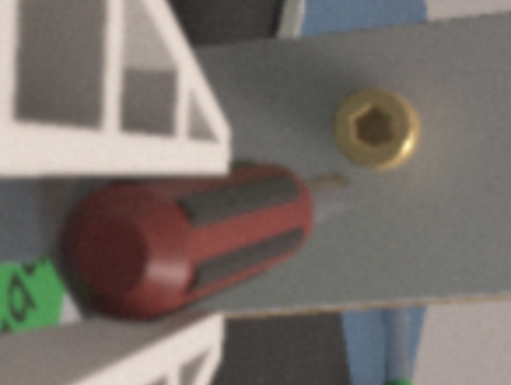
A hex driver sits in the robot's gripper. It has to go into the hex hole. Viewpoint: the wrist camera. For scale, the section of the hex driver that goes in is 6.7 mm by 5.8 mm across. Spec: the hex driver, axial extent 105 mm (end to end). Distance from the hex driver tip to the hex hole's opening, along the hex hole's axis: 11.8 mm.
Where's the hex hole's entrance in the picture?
[372, 127]

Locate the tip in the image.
[336, 192]

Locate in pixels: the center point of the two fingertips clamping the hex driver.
[191, 240]

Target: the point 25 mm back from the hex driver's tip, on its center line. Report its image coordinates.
[301, 202]

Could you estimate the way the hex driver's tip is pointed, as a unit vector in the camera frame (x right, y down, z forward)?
[0.29, -0.02, 0.96]

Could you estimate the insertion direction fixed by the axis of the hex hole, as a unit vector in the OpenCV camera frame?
[0.27, 0.05, 0.96]

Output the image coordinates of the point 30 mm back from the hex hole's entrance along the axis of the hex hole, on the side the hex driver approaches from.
[340, 117]

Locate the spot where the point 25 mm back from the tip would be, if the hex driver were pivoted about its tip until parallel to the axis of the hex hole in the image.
[305, 191]

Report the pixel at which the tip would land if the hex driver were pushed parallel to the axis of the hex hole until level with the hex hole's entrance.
[349, 192]

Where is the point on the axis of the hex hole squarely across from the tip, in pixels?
[360, 124]

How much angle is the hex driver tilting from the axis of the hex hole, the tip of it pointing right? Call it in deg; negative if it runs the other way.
1

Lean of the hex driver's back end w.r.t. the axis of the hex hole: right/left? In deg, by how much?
1 degree left

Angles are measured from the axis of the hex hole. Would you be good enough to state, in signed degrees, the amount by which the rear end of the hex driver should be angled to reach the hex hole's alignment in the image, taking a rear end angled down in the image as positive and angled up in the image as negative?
-4°

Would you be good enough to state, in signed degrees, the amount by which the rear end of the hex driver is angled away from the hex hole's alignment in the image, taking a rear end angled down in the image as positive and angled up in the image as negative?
+4°

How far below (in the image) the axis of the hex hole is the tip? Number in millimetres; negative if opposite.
11.0

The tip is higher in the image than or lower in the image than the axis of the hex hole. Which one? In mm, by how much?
11.0 mm lower

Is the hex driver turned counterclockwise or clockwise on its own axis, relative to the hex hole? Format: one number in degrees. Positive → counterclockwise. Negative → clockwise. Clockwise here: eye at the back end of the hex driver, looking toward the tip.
-7

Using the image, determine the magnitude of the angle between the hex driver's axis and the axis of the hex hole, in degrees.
4
